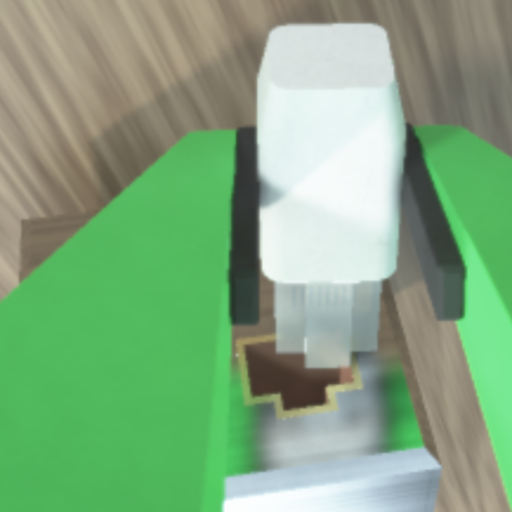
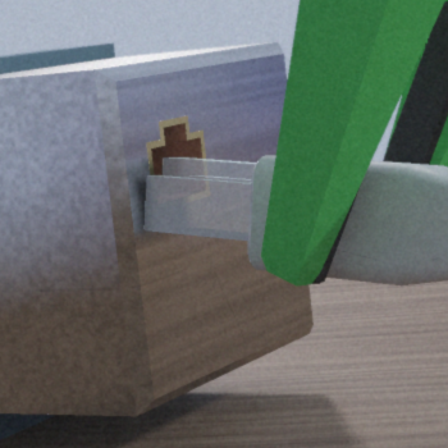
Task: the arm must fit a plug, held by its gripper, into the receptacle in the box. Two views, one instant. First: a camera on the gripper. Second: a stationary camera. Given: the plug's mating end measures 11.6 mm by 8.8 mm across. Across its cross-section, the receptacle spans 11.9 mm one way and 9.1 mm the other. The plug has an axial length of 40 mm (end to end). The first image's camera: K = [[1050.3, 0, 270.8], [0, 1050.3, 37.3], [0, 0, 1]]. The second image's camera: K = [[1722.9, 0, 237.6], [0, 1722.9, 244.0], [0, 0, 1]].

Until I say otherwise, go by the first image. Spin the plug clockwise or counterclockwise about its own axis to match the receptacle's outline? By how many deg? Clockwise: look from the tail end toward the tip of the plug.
counterclockwise, 7.5°
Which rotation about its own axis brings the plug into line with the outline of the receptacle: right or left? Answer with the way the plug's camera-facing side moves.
right
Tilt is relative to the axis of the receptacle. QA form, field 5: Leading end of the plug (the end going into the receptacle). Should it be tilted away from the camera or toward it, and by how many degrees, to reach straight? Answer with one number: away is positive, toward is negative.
6.8°
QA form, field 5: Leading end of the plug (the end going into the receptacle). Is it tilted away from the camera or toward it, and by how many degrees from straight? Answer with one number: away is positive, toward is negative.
-6.8°
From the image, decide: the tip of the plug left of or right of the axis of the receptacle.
right
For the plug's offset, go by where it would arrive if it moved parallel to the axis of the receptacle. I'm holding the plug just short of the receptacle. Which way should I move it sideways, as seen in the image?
Left.
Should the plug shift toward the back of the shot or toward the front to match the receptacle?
Toward the front
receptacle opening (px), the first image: x=298, y=363
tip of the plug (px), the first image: x=324, y=330
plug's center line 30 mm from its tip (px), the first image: x=328, y=133
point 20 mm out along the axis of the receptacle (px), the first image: x=298, y=256
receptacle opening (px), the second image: x=179, y=170
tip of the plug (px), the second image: x=170, y=202
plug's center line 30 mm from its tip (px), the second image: x=392, y=222
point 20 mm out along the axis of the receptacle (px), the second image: x=322, y=161
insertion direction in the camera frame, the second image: [-0.87, 0.03, 0.50]
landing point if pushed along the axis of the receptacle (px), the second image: x=166, y=202
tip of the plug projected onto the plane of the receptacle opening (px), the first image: x=324, y=333
